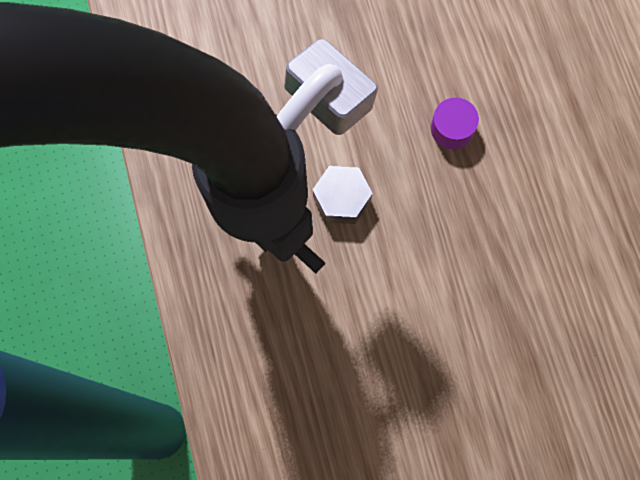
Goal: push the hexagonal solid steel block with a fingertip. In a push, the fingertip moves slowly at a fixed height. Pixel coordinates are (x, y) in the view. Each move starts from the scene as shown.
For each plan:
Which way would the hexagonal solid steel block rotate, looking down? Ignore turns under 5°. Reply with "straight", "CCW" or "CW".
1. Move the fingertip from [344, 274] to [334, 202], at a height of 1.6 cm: CW
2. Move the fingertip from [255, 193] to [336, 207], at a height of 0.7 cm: CCW
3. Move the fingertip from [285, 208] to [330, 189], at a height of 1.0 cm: CW
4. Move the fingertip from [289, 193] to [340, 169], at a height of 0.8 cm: CW
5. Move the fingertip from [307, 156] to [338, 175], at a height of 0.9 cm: CW
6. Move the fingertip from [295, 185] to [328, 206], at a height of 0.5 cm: CCW
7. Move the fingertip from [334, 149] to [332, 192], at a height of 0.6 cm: CCW
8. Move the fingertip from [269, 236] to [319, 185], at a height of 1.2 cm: CW
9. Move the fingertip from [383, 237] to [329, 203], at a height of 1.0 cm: CW
